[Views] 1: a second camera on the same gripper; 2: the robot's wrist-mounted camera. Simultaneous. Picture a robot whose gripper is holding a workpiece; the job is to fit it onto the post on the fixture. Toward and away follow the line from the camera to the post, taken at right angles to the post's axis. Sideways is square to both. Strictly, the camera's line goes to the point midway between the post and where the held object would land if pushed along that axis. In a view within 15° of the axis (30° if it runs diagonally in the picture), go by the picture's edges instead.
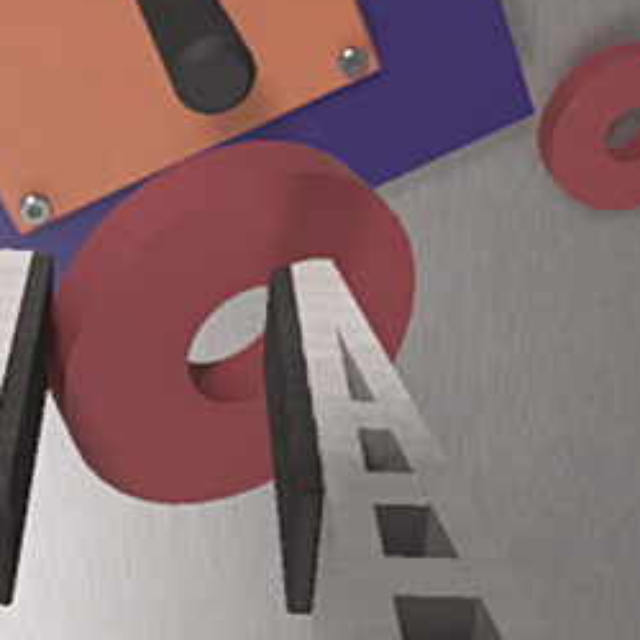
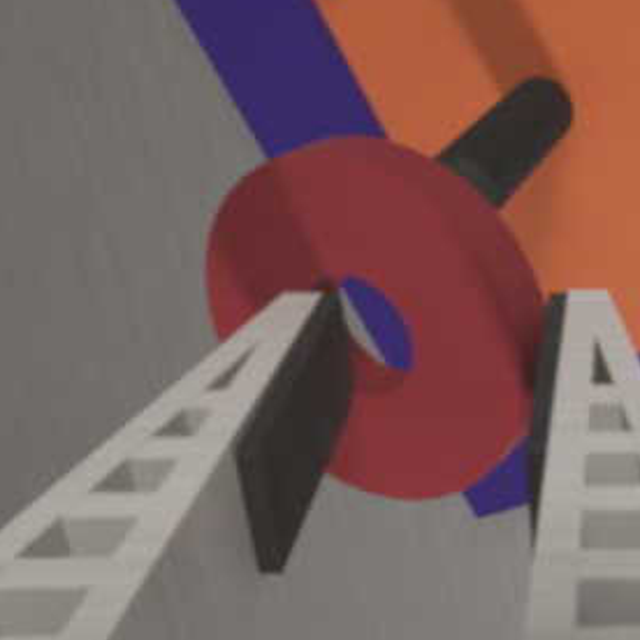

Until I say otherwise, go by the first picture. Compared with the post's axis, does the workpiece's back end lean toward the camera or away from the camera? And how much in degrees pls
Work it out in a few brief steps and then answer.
If it were straight, the workpiece would be seen about 39° from end-on
It's seen about 46° from end-on
Its back end leans 46 - 39 = 7° away from the camera, so its leading end points toward the camera
Answer: away, 7 deg

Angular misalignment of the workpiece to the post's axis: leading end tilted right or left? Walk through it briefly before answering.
Leading end at [222, 306]
10 mm back along its center line: [263, 362]
If it were straight, that would be at [244, 364]
The difference has a component of 18.9 px right
At about 9.39 px/mm, that's 18.9 / 9.39 = 2.0 mm
Its back end leans asin(2.0 / 10) = 12° that way, so its leading end points left
Answer: left
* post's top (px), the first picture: [217, 81]
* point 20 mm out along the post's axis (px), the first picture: [250, 144]
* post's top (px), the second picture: [451, 199]
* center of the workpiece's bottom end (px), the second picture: [393, 313]
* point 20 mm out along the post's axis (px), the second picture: [404, 246]
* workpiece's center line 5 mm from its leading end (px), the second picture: [367, 329]
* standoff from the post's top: 49.1 mm
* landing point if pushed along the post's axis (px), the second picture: [513, 179]
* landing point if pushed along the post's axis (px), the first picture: [149, 109]
